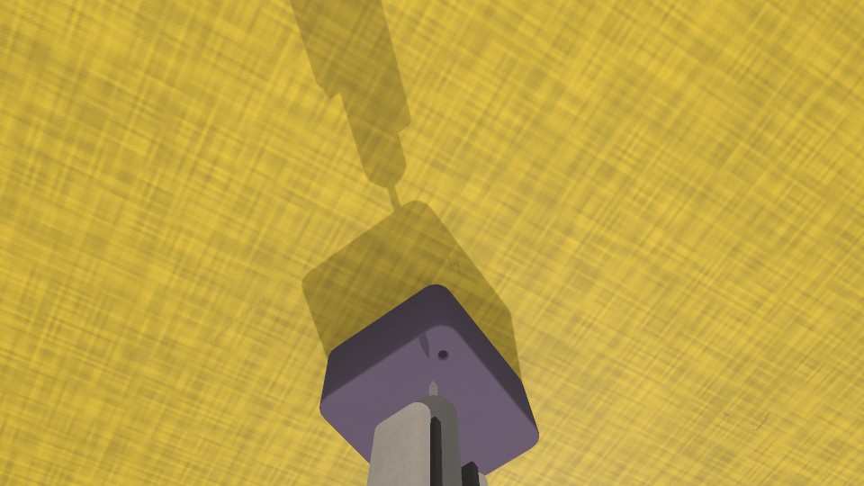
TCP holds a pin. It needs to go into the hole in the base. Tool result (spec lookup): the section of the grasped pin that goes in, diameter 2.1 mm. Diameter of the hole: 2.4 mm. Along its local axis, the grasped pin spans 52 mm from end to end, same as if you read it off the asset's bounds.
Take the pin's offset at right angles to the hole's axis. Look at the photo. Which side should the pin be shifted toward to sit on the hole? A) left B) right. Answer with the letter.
B
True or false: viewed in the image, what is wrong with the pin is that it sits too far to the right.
False
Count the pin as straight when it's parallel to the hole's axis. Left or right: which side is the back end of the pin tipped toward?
Left
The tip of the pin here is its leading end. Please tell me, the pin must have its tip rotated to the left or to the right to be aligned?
To the left.
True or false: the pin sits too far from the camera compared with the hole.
True
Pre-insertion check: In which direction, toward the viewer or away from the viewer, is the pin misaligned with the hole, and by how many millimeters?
Away from the viewer, 5 mm
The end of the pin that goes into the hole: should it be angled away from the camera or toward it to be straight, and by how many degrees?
Toward the camera, 5°
